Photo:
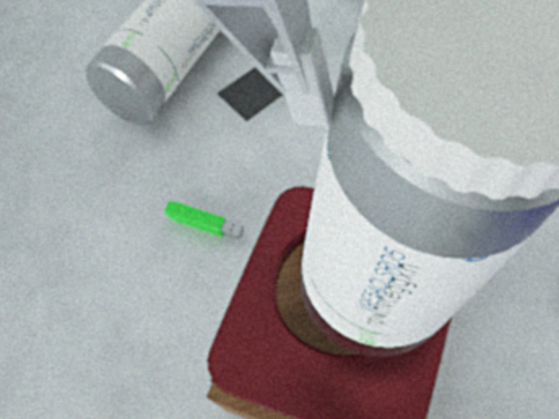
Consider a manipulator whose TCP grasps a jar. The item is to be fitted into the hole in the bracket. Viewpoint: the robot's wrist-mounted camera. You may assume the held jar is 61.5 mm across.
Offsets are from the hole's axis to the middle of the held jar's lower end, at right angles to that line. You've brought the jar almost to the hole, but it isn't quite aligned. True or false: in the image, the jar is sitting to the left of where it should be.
False
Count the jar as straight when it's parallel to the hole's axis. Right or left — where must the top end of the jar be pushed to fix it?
It must be pushed to the left.
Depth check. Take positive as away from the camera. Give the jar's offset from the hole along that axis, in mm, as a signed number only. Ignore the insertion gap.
-6
